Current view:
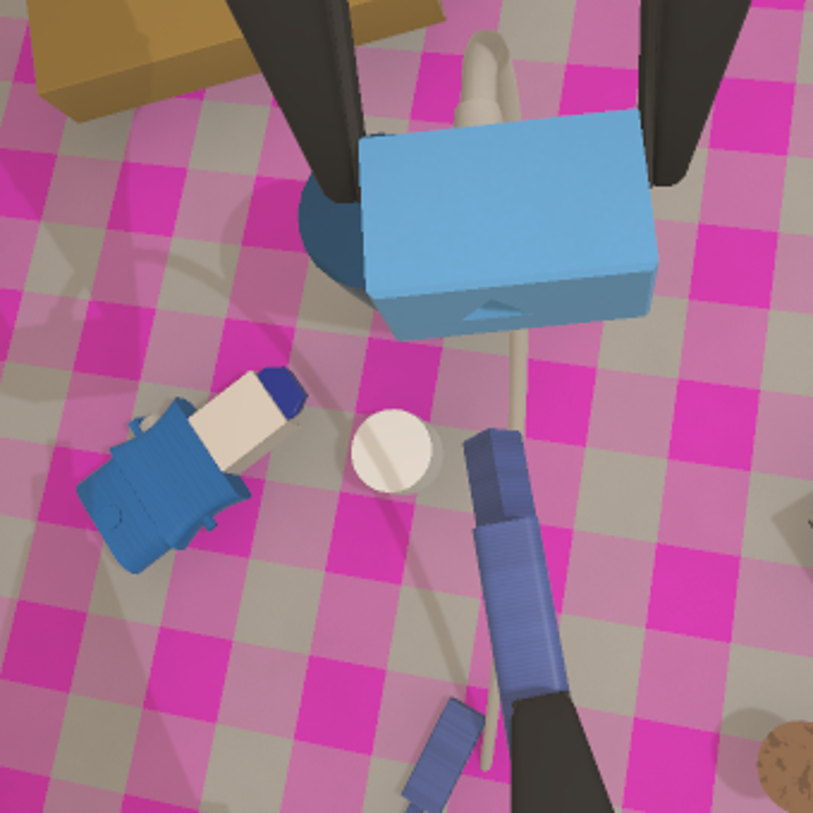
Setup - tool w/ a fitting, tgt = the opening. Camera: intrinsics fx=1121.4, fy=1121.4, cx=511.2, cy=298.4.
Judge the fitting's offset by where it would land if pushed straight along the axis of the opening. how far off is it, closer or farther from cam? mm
farther, 2.5 mm
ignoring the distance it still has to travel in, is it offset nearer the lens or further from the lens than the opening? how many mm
further from the lens, 2.5 mm
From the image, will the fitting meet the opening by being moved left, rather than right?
No
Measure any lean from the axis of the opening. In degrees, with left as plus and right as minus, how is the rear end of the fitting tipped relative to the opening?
-5°
